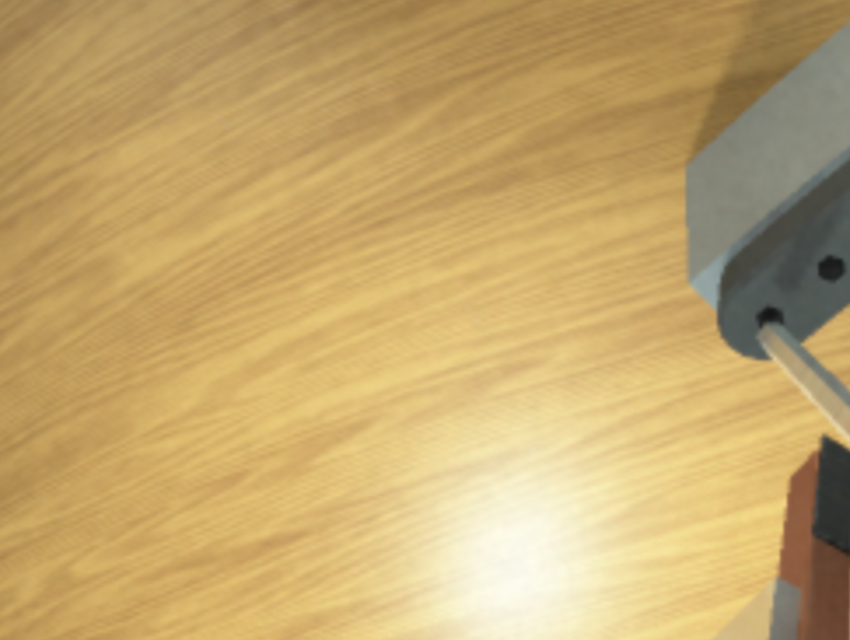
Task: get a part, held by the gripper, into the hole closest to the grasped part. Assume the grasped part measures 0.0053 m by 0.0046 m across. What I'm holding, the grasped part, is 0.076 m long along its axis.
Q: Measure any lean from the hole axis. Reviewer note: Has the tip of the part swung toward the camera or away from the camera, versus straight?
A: The tip has swung 11° away from the camera.
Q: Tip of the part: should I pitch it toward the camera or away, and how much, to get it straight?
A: Toward, 11°
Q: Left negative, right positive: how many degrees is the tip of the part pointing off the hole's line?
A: -14°
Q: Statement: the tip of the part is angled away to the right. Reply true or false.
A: false
